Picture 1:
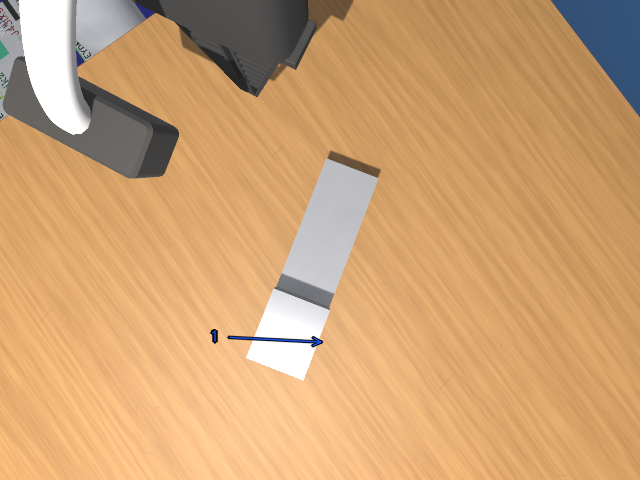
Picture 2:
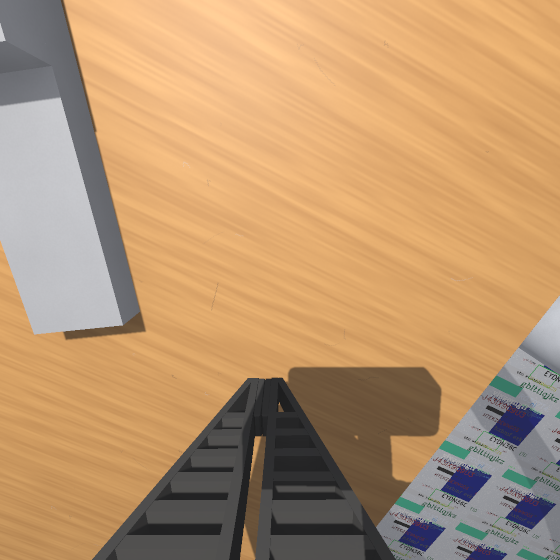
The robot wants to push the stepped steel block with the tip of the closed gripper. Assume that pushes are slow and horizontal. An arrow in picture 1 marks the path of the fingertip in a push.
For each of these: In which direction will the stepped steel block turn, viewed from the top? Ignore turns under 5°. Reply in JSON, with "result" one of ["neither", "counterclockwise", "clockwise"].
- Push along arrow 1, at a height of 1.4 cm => {"result": "counterclockwise"}
